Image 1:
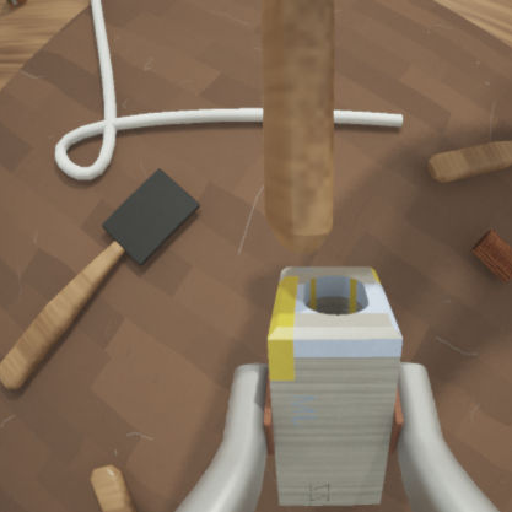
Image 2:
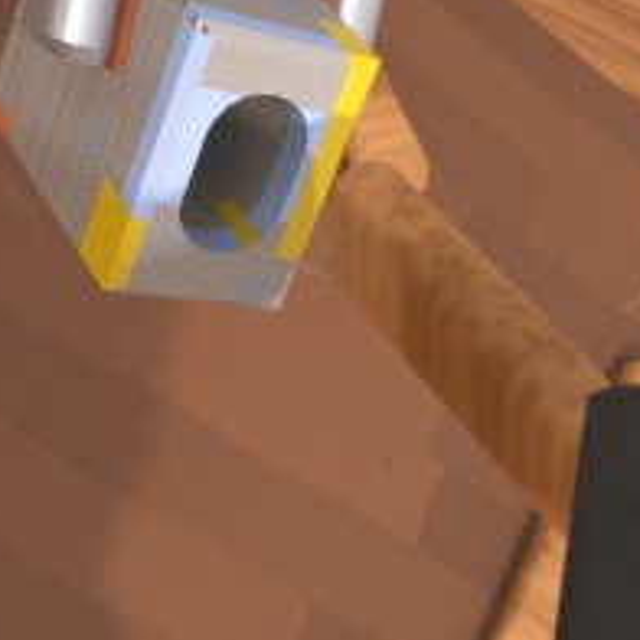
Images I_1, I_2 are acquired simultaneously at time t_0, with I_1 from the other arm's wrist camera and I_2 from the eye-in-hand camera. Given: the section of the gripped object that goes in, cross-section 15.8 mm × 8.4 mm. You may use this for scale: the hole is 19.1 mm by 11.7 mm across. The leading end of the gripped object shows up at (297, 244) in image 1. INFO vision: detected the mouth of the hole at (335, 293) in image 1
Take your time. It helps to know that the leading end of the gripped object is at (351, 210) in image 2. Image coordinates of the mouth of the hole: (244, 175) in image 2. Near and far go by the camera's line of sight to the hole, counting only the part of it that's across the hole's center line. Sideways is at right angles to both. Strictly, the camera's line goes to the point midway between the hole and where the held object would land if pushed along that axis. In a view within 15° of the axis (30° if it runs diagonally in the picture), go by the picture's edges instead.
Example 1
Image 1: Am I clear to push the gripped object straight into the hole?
No. Tilt the gripped object's back end 2.7 degrees to the far side, pivoting on its leading end. Turn it 25.0 degrees clockwise, as seen from its back end. Shift the gripped object 6.8 mm right and 3.1 mm to the far side. Then slide it straight in.
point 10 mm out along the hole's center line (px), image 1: (336, 241)
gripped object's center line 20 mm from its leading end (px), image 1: (296, 126)
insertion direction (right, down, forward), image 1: [0.00, 0.92, 0.38]
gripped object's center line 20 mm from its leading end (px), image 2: (443, 309)
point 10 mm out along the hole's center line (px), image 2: (283, 225)
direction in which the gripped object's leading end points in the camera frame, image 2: [-0.56, -0.58, 0.59]
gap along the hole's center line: 10.2 mm
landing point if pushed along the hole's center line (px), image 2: (310, 161)
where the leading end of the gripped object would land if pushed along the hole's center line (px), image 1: (298, 299)
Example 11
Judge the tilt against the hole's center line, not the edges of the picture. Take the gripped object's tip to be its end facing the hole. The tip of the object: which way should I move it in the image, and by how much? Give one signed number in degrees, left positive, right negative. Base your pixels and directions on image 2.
-2.1°
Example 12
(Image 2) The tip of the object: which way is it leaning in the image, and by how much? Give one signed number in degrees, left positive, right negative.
2.1°
